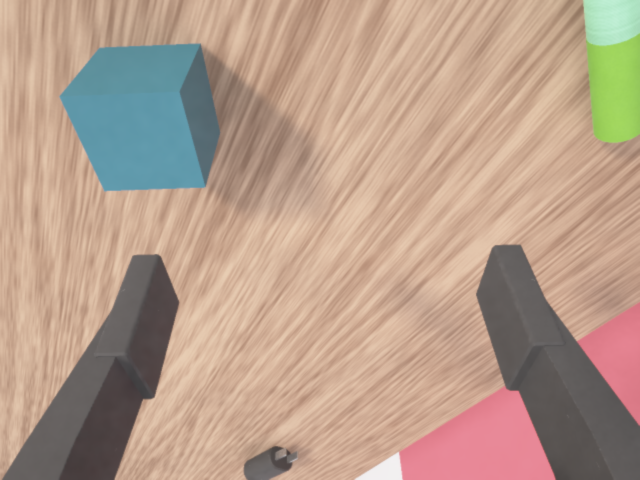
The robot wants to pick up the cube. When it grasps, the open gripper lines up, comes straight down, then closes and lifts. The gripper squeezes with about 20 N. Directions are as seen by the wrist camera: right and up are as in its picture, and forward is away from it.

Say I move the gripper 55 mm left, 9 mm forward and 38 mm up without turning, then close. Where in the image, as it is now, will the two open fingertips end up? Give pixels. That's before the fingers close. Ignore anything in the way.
[3, 154] and [292, 146]

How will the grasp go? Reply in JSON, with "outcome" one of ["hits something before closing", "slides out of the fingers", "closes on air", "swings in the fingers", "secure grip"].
{"outcome": "closes on air"}
